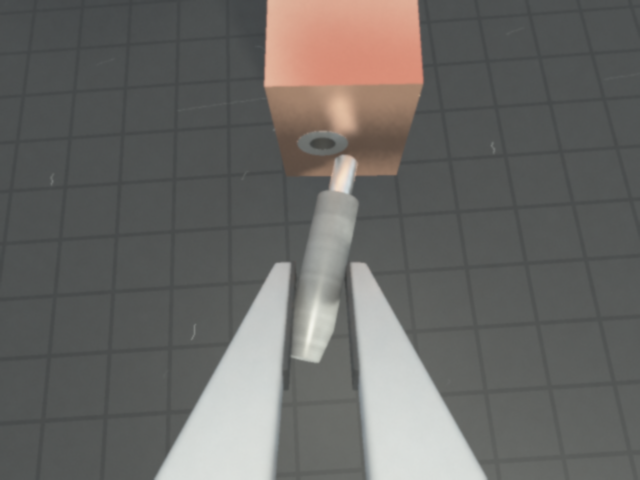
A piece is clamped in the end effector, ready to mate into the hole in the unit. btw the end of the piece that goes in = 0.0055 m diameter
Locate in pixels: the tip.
(347, 159)
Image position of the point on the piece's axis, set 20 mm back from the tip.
(330, 235)
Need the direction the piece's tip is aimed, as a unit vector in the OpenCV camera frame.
[0.20, -0.92, 0.32]
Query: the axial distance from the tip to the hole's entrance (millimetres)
2.8
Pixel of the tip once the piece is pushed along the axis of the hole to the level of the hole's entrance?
(346, 148)
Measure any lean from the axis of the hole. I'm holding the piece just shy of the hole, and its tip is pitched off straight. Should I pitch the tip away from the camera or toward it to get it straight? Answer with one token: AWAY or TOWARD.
TOWARD
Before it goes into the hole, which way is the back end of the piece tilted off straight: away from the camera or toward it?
The back end is tilted 3° toward the camera.
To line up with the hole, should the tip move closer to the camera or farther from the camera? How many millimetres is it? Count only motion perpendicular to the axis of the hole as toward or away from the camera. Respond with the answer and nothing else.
2.6 mm closer
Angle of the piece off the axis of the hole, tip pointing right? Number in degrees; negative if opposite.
12
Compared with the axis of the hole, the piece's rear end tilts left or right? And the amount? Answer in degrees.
12 deg left
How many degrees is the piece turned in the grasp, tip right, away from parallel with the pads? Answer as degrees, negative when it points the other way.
12
